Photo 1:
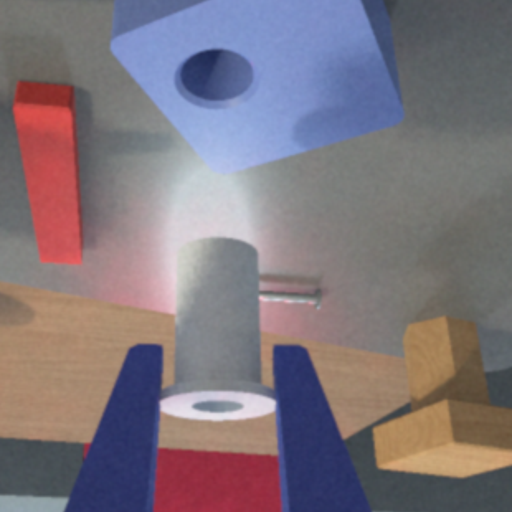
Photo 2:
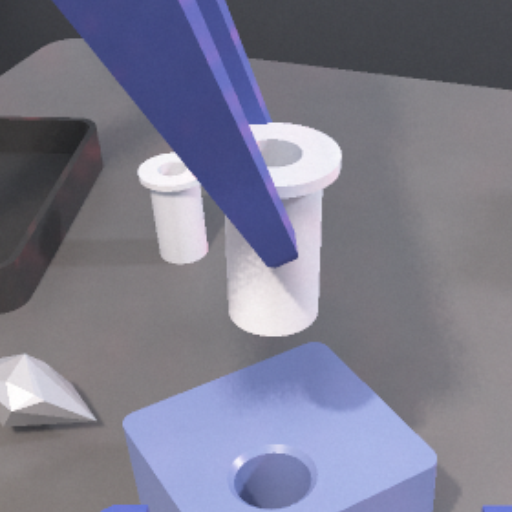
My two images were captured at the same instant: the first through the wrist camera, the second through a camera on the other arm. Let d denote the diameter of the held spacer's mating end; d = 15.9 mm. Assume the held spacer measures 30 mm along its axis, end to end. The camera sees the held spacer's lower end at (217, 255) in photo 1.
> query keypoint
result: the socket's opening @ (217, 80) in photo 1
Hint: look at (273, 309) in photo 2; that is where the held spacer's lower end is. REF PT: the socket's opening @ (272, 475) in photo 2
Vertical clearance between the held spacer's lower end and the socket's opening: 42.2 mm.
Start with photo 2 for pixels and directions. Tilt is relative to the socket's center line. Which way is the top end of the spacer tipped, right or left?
It's tipped right.

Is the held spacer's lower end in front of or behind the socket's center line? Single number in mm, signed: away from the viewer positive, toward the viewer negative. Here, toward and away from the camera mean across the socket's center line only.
+0.1

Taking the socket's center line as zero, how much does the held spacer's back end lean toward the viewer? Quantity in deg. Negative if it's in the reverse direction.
0
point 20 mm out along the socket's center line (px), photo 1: (217, 154)
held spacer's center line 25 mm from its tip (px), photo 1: (217, 379)
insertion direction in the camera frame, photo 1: [0.00, -0.89, 0.45]
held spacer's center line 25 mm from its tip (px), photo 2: (273, 181)
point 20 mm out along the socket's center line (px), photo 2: (266, 403)
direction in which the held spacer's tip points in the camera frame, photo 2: [-0.02, 0.74, 0.67]
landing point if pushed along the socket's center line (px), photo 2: (285, 474)
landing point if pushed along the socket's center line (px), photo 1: (217, 89)

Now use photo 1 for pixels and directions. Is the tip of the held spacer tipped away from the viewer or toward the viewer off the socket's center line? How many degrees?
toward, 3 deg

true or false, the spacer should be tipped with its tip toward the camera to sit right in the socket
false
